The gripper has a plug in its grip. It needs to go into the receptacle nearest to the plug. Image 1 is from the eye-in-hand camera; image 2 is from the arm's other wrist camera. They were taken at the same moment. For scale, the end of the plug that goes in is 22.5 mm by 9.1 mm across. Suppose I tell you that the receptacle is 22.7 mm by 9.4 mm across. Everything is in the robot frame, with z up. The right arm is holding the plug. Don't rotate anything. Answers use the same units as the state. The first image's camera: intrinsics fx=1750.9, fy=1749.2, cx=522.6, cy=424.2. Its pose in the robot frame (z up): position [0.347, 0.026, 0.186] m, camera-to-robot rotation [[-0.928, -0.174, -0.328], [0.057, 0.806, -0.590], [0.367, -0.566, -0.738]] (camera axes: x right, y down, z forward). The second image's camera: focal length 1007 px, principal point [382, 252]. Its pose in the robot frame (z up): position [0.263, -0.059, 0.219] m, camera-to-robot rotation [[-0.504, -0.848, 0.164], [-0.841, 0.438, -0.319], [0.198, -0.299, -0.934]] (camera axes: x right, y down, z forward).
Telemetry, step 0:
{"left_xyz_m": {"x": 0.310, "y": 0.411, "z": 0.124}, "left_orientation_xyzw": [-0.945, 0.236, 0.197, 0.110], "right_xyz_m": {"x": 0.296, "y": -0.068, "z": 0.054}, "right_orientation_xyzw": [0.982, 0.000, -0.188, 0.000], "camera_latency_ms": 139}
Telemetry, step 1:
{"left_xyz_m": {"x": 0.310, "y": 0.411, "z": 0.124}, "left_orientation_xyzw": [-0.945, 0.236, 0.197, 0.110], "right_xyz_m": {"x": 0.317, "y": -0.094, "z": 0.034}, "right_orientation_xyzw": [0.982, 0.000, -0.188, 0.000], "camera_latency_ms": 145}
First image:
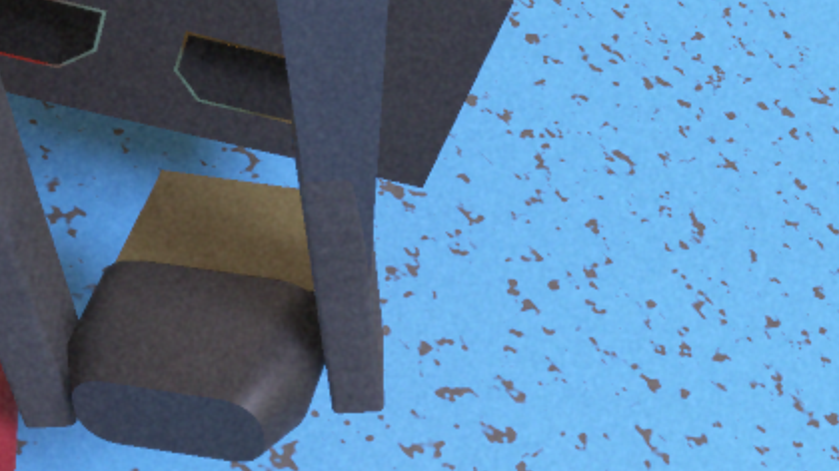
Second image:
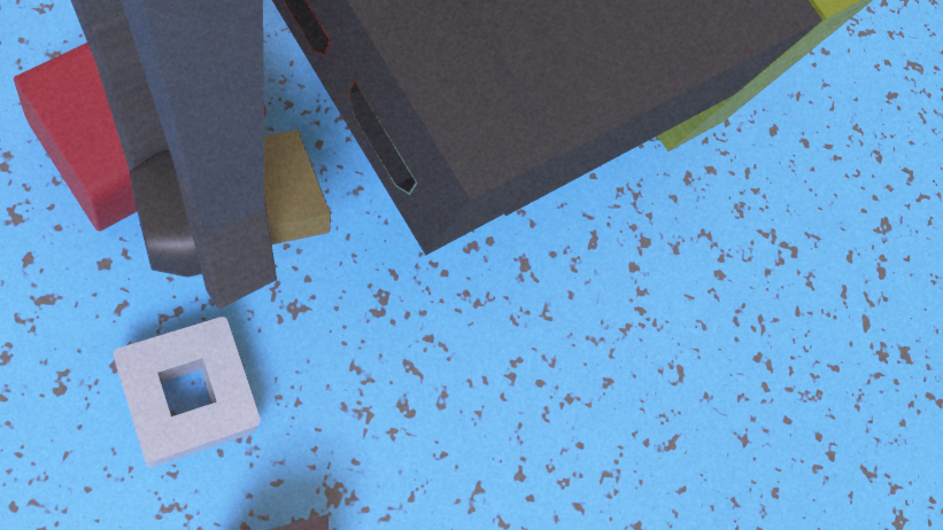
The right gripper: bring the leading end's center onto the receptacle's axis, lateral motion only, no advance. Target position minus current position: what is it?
{"x": 0.000, "y": 0.000, "z": 0.007}

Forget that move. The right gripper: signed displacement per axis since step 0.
{"x": 0.021, "y": -0.026, "z": -0.020}

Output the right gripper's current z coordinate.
0.034 m

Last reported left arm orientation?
[-0.945, 0.236, 0.197, 0.110]
